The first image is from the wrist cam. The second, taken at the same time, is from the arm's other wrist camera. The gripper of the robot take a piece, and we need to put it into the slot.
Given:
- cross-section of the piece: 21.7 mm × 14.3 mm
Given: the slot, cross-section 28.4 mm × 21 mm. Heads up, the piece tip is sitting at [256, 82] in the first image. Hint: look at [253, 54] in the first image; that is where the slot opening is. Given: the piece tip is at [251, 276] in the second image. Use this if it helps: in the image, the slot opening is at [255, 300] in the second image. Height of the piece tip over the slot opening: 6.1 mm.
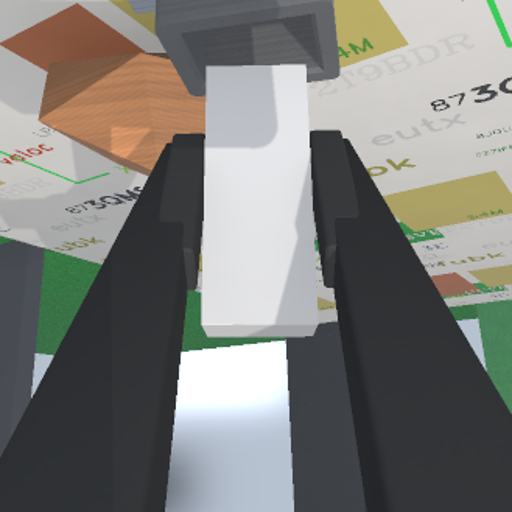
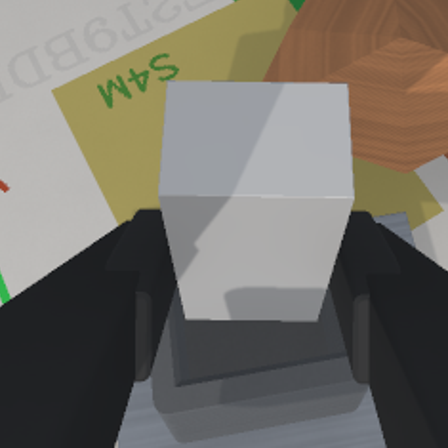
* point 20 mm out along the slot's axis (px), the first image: [256, 132]
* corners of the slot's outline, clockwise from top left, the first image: [180, 36], [310, 17], [319, 70], [204, 85]
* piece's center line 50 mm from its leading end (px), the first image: [259, 299]
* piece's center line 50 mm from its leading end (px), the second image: [256, 158]
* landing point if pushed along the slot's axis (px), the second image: [252, 286]
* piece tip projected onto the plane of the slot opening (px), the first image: [255, 59]
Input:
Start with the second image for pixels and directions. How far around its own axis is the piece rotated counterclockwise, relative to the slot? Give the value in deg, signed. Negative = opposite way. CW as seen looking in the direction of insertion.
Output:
-9.9
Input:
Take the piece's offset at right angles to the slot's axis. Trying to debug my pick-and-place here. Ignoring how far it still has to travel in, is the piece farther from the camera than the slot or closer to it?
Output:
Farther
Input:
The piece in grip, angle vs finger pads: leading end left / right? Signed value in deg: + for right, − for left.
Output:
-0.4
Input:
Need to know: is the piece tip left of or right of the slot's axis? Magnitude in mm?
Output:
left, 0.4 mm
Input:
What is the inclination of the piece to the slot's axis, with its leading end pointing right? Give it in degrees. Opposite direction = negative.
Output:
-1.2
